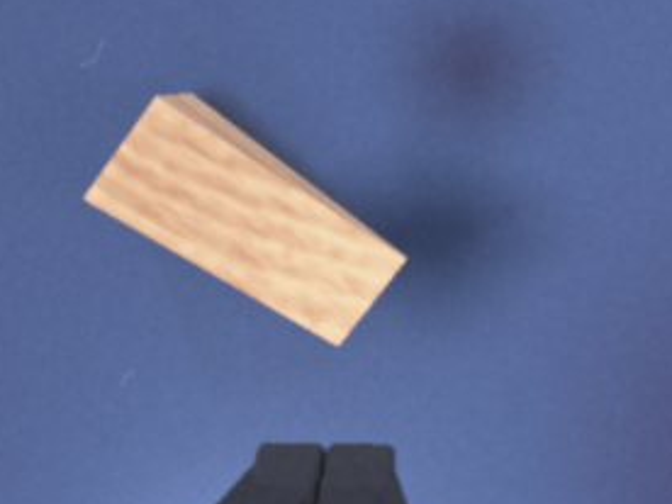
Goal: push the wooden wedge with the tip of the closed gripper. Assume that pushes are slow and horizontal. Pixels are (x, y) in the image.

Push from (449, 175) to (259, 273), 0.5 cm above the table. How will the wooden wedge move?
It slides, and turns clockwise by about 55° (seen from above).
